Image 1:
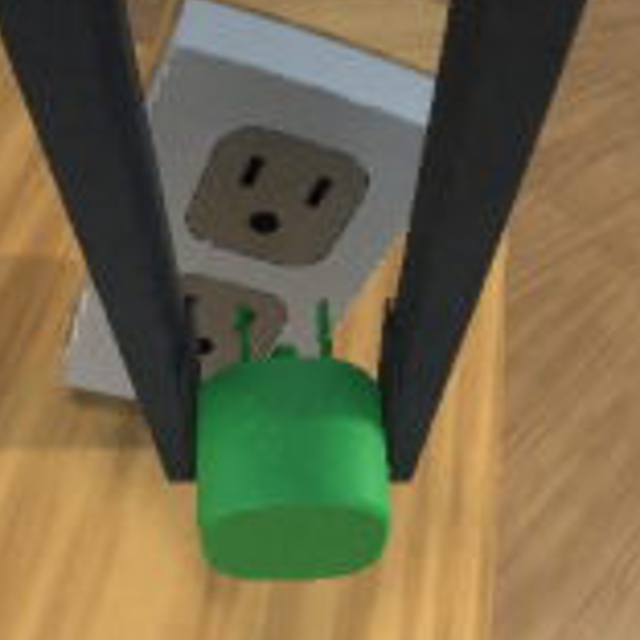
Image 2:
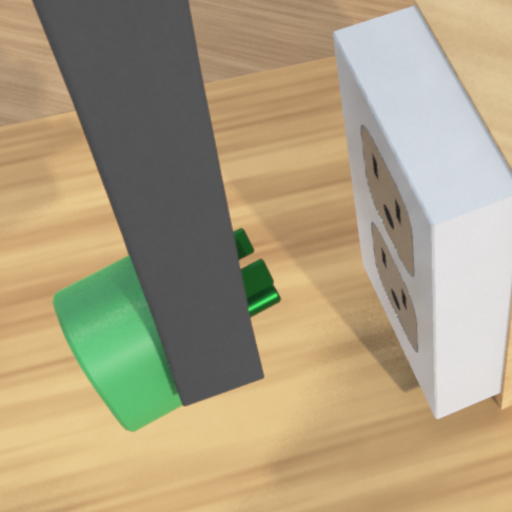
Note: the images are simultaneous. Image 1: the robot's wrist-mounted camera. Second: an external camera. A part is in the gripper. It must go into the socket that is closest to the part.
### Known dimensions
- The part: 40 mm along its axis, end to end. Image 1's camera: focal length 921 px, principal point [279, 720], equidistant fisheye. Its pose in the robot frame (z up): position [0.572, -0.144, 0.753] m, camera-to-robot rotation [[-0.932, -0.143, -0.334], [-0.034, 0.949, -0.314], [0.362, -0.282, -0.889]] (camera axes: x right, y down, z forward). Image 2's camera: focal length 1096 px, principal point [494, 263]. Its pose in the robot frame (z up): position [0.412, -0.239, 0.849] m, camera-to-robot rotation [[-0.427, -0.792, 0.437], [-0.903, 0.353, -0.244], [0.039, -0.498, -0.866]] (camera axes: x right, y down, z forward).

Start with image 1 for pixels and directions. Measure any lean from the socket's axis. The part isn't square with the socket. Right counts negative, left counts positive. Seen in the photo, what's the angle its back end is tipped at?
-5°
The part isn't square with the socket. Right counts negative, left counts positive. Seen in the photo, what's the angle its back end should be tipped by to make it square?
5°
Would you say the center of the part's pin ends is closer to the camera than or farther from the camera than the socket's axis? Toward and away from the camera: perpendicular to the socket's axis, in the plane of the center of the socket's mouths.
Farther
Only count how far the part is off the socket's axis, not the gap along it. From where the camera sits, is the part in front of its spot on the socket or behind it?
behind
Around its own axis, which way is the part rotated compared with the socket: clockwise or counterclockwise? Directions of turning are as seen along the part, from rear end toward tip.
Counterclockwise
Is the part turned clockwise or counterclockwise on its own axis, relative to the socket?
Counterclockwise
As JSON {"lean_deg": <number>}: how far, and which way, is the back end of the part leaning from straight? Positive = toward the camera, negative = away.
{"lean_deg": -6}
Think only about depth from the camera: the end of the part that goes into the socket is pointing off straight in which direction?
Toward the camera
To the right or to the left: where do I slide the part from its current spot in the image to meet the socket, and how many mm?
To the left, 2.6 mm
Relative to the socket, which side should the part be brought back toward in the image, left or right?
Left
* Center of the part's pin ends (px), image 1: [283, 330]
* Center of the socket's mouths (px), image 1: [275, 201]
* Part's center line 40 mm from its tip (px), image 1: [295, 545]
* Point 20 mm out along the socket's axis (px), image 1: [270, 273]
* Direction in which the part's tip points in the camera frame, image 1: [-0.04, -0.98, 0.21]
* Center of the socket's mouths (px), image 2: [387, 202]
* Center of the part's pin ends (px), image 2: [267, 271]
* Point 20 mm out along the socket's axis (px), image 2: [301, 234]
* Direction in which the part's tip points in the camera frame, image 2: [0.85, -0.47, 0.23]
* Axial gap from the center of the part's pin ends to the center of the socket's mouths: 29.4 mm
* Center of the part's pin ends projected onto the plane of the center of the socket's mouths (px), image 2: [395, 224]
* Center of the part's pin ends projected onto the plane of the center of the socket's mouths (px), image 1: [288, 219]
